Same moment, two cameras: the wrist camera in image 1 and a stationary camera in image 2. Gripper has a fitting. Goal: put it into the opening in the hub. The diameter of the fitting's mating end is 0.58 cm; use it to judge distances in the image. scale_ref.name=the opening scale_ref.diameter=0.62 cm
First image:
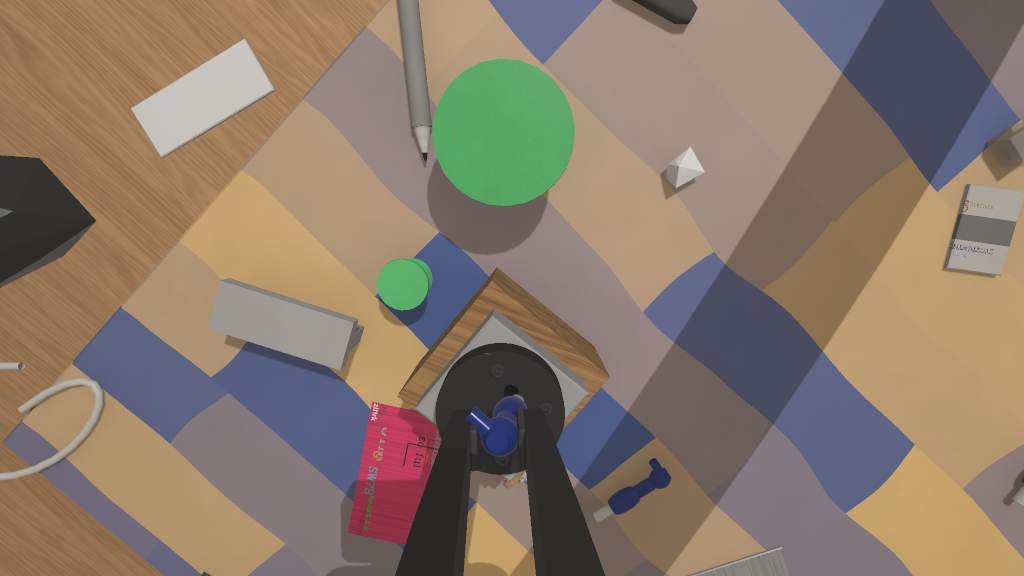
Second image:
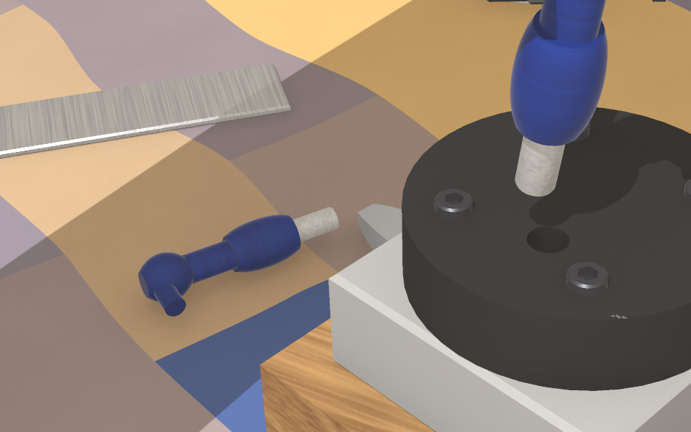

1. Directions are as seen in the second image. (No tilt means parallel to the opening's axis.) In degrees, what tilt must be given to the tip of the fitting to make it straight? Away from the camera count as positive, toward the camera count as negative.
-8°
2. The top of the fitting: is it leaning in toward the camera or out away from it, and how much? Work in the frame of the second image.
In toward the camera, 8 degrees
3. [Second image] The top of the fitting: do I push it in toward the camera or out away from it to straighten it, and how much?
Out away from the camera, 8 degrees
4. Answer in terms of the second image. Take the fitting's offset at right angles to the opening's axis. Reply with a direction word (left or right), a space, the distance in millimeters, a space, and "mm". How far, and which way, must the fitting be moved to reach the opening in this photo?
right 2.4 mm
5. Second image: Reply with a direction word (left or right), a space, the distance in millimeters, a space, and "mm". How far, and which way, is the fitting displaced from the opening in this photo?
left 2.4 mm
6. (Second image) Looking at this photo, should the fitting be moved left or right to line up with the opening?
It should be moved right.
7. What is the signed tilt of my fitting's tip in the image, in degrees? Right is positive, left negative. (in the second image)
-6°
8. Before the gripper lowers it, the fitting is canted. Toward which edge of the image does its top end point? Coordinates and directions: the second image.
Right
